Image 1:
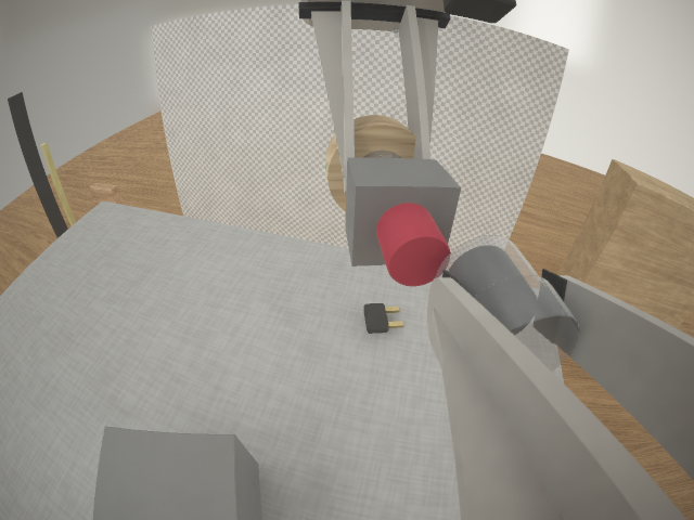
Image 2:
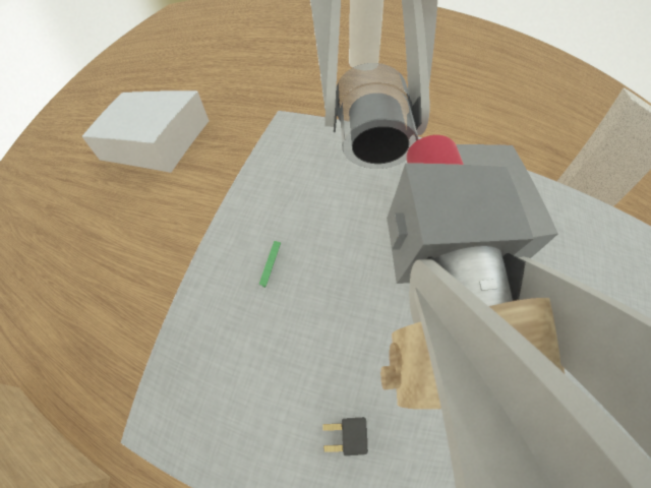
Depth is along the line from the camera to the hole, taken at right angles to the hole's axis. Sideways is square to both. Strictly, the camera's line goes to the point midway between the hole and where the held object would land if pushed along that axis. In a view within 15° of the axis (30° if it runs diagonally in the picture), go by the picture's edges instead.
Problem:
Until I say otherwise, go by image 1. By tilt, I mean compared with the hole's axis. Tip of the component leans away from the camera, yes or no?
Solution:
Yes

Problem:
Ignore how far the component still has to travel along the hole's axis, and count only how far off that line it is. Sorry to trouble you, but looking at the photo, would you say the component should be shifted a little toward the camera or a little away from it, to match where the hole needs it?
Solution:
away

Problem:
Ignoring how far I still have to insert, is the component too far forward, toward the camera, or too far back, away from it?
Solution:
It's too far forward.

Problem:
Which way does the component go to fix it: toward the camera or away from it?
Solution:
Away from the camera, 14.5 mm.

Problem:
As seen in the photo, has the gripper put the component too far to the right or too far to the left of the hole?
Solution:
It has put it too far to the left.
